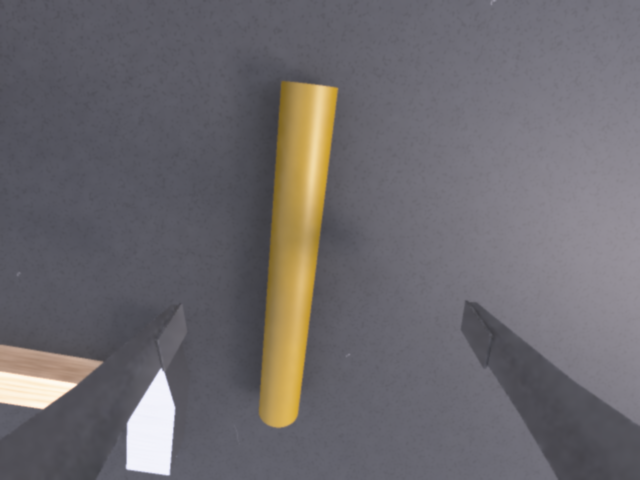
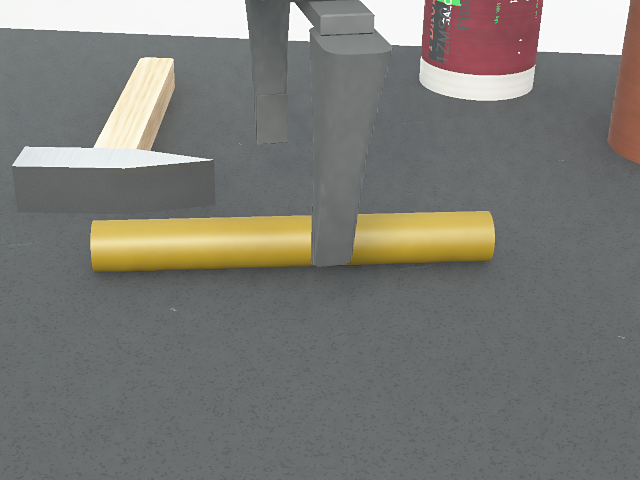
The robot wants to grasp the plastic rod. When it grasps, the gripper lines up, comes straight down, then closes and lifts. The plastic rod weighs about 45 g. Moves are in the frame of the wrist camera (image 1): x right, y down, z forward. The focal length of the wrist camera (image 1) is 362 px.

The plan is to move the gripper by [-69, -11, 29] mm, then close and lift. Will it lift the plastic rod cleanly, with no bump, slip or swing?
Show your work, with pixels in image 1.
Open fingertips: [54, 279] and [283, 277]
Their height above the table: 6 mm
Way in: a finger hits the plastic rod at [288, 302].
Answer: No.

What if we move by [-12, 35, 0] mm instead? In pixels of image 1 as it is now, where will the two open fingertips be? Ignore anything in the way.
[153, 412] and [430, 410]

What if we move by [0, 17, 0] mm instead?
[185, 362] and [462, 360]

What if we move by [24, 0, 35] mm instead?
[263, 301] and [484, 299]

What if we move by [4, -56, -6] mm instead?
[188, 163] and [479, 159]
